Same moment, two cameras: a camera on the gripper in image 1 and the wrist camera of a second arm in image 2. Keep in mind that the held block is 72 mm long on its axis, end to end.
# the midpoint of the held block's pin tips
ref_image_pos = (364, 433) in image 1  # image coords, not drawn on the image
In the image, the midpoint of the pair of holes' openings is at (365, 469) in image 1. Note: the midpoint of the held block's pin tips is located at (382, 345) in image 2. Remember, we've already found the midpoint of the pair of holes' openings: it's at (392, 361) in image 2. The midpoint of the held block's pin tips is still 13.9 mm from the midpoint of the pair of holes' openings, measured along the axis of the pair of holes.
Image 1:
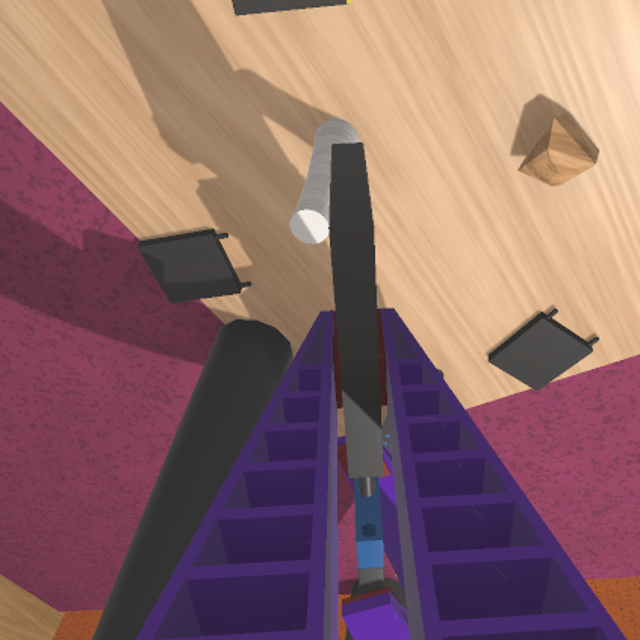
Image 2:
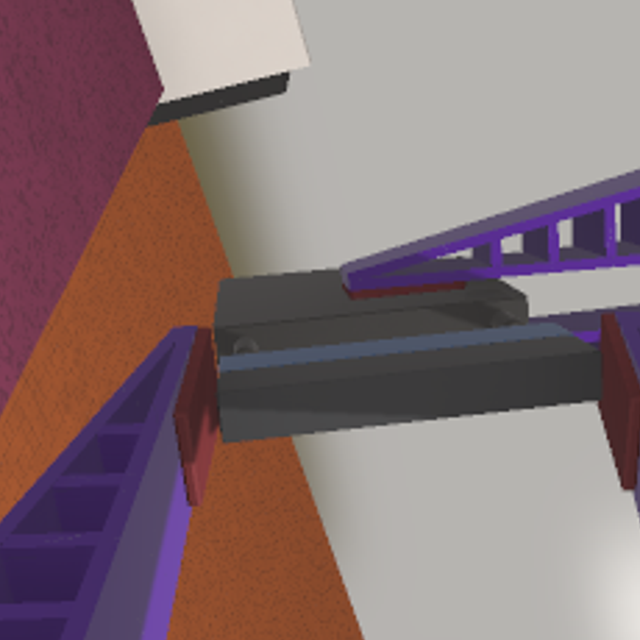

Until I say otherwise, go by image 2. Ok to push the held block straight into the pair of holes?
Yes. It's lined up and straight, so guide it straight in.
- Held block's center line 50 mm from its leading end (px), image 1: (354, 270)
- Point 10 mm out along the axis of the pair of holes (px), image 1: (364, 443)
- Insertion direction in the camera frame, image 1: [0.03, 0.83, 0.56]
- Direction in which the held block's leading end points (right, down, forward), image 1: [0.03, 0.83, 0.55]
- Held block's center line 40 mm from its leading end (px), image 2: (358, 307)
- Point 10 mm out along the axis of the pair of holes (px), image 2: (384, 349)
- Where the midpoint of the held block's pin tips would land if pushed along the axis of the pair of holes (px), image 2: (392, 361)
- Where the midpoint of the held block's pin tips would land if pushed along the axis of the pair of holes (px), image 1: (365, 469)
